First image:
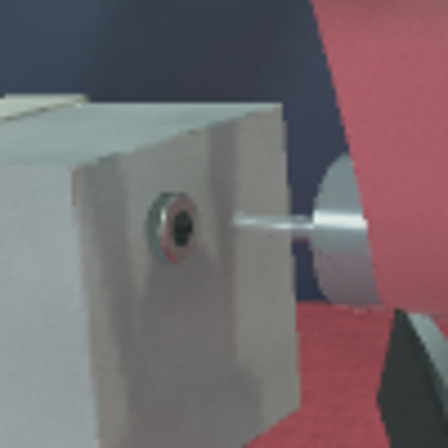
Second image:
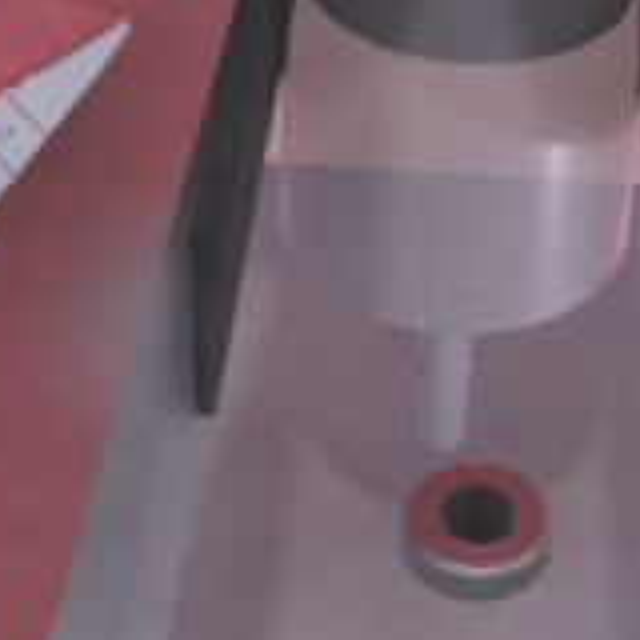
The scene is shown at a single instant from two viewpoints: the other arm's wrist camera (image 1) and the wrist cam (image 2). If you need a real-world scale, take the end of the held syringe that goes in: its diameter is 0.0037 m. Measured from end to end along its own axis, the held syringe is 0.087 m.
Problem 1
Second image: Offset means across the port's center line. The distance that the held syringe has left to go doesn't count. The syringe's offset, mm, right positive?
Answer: -3.0 mm
